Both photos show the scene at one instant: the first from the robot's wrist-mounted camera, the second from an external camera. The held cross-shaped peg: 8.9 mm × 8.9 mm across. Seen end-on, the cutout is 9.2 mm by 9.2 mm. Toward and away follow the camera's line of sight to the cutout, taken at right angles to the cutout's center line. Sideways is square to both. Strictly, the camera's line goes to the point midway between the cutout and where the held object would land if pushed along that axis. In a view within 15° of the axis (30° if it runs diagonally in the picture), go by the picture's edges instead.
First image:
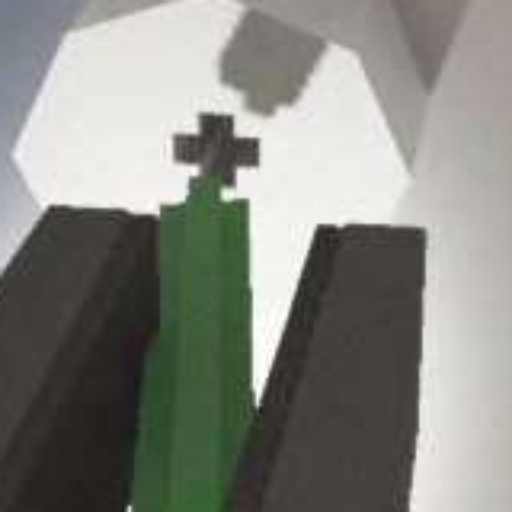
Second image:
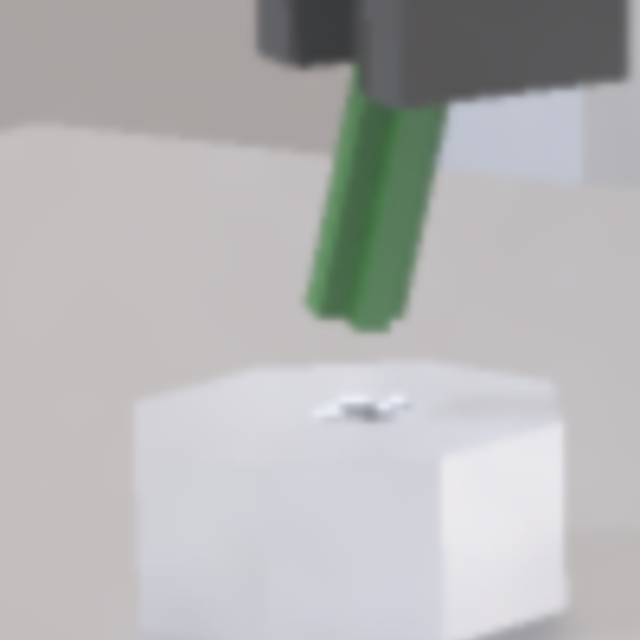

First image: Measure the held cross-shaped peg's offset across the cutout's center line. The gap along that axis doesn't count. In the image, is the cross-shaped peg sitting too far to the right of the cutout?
Yes

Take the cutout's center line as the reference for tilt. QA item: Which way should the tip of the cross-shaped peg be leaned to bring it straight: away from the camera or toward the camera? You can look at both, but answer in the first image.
The tip should be leaned 12.8° toward the camera.

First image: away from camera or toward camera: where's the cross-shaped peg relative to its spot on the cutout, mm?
away from camera, 1.1 mm

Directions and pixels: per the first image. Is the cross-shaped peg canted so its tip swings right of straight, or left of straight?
Left

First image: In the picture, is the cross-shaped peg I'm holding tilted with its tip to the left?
Yes

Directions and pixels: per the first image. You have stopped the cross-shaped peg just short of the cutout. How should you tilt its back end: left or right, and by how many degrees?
Left, 9.9°
